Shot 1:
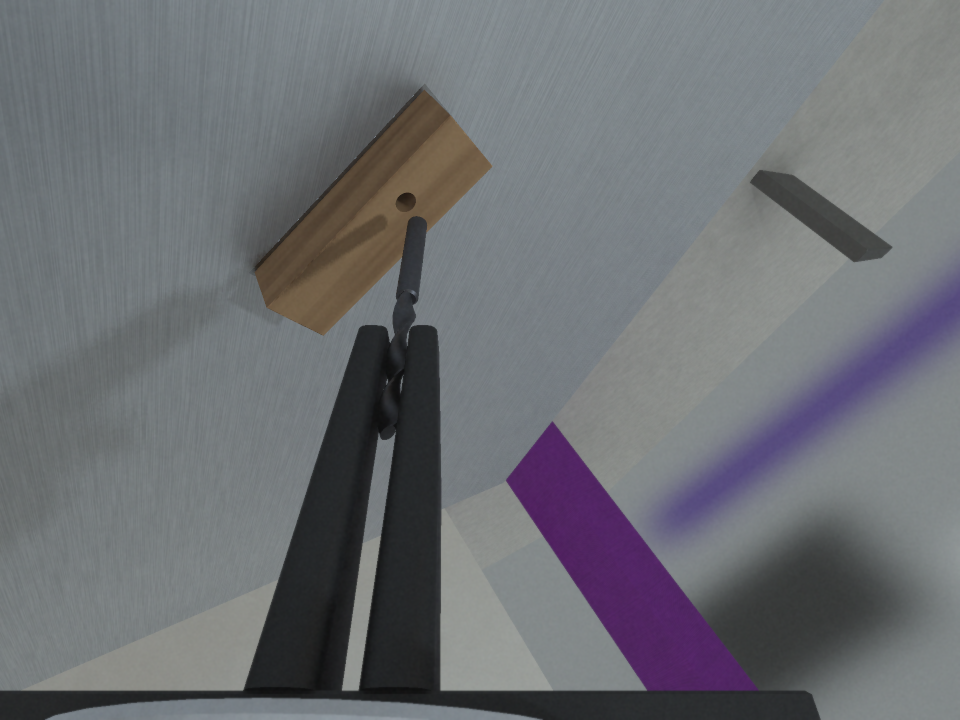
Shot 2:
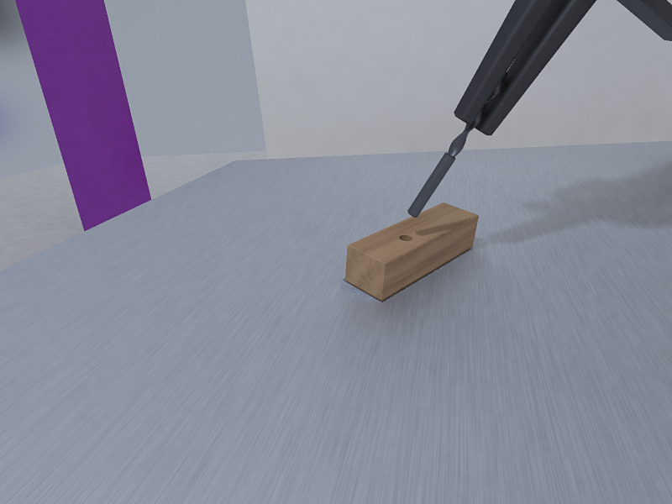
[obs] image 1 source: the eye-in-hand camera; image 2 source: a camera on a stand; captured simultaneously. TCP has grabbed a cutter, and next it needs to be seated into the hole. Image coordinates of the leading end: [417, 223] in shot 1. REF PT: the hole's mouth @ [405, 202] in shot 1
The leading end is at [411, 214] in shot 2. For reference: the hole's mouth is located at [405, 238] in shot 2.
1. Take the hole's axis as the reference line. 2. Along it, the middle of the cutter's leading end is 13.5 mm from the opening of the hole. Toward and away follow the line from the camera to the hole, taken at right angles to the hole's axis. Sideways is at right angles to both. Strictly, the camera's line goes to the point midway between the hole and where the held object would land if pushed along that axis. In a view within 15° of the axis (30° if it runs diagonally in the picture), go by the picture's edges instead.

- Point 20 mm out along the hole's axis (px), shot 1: [429, 235]
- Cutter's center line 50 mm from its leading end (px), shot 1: [400, 340]
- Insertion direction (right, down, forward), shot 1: [-0.45, -0.67, 0.60]
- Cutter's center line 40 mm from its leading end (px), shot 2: [457, 145]
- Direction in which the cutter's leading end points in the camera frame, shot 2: [-0.48, 0.80, 0.37]
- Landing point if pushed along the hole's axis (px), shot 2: [408, 238]
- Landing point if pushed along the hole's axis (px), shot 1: [401, 201]

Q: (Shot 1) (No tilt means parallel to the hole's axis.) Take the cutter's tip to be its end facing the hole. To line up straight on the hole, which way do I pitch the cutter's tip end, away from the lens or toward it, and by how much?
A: Toward the lens, 12°

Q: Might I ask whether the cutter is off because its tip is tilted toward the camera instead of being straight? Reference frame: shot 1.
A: No

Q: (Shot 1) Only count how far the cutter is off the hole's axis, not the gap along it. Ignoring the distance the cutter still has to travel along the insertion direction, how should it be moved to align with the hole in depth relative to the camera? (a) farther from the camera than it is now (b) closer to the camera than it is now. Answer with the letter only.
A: a

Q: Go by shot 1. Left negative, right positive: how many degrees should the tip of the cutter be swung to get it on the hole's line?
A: -24°

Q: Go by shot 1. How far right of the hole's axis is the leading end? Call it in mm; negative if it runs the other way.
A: -1

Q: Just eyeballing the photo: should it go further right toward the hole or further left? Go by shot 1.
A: It should go further right.
